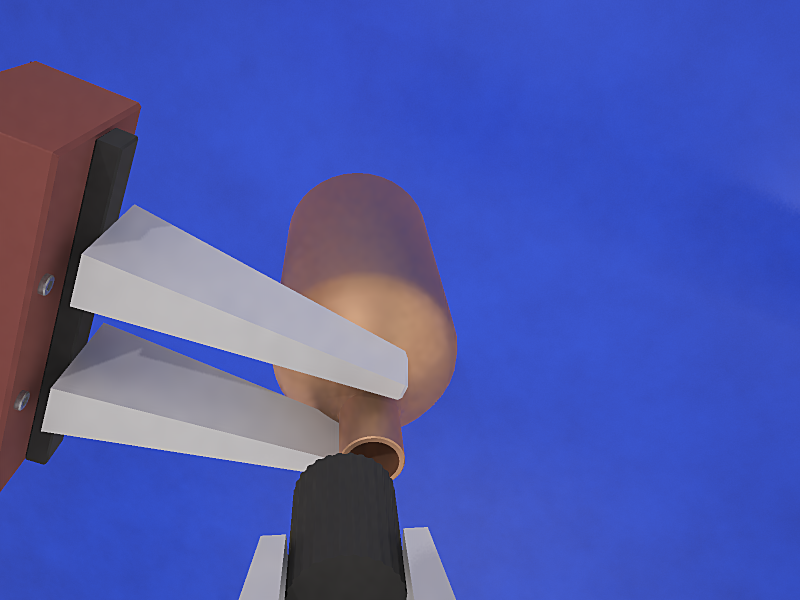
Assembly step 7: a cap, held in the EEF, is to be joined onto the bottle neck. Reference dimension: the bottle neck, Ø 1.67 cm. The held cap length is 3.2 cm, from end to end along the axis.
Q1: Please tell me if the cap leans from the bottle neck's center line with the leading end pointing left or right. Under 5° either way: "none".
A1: none
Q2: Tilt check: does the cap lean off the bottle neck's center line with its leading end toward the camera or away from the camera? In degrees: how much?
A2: 6° away
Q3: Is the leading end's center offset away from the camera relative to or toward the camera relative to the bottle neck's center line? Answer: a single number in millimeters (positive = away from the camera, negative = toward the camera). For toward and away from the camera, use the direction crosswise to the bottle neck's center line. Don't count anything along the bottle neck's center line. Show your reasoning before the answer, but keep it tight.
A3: Leading end at (344, 494), bottle neck at (372, 462)
Gap along the axis ≈ 11.1 mm
Pushed straight on, it lands at (344, 462)
Its miss has a component of 2.2 px toward the camera
Scale that way ≈ 3.03 px/mm
Offset = 2.2 / 3.03 = 0.7 mm
So: -0.7
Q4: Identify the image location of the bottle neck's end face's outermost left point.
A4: (339, 464)
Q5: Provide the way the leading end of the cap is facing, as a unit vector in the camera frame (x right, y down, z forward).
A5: [-0.10, -0.39, 0.91]
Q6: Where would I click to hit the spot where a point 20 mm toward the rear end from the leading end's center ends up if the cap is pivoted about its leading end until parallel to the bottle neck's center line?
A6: (345, 563)
